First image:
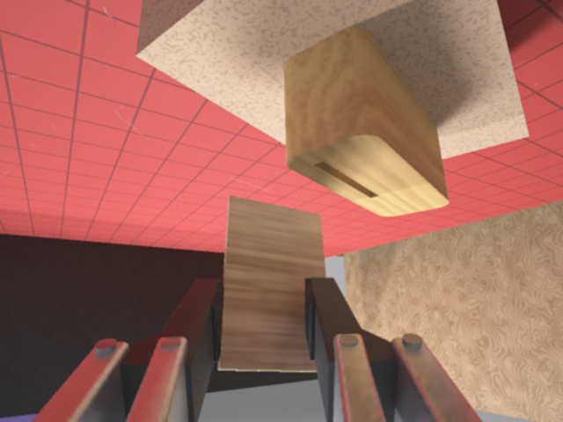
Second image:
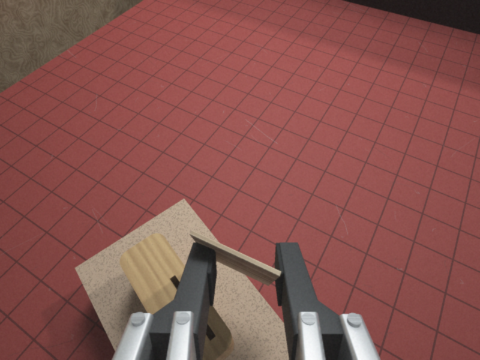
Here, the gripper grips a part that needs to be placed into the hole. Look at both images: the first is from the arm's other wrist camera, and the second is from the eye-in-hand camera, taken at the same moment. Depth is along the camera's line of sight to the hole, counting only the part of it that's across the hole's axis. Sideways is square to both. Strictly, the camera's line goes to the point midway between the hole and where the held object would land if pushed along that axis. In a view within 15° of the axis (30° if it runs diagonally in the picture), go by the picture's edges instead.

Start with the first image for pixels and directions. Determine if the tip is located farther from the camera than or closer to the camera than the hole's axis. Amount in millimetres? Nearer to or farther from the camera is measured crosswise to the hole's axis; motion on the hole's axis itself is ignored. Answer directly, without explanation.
farther, 17.7 mm
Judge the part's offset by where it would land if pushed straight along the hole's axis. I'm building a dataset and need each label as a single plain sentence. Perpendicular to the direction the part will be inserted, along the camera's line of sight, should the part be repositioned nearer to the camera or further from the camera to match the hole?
It should be repositioned nearer to the camera.
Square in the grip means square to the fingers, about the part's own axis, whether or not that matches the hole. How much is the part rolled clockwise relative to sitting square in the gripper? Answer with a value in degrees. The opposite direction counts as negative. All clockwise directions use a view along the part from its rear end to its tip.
25
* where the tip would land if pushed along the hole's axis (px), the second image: [237, 270]
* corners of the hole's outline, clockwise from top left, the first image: [313, 164], [323, 161], [379, 196], [370, 198]
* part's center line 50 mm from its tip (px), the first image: [278, 331]
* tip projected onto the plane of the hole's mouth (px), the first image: [276, 201]
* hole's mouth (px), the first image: [350, 182]
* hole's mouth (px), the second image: [191, 306]
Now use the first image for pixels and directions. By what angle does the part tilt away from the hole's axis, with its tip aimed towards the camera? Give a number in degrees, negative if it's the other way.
-11
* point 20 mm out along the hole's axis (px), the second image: [185, 297]
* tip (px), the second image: [237, 269]
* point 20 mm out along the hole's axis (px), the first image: [354, 236]
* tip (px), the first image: [276, 206]
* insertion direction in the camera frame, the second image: [0.02, 0.55, 0.84]
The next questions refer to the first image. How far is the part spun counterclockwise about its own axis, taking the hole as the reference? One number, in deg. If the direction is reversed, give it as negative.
27
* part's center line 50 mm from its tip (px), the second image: [235, 257]
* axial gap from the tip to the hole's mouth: 2.0 mm
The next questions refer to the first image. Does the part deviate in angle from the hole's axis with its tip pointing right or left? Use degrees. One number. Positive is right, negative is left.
-1
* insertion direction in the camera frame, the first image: [-0.02, -0.96, 0.29]
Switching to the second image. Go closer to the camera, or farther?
Closer.
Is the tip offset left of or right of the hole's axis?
right
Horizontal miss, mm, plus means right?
32.3 mm
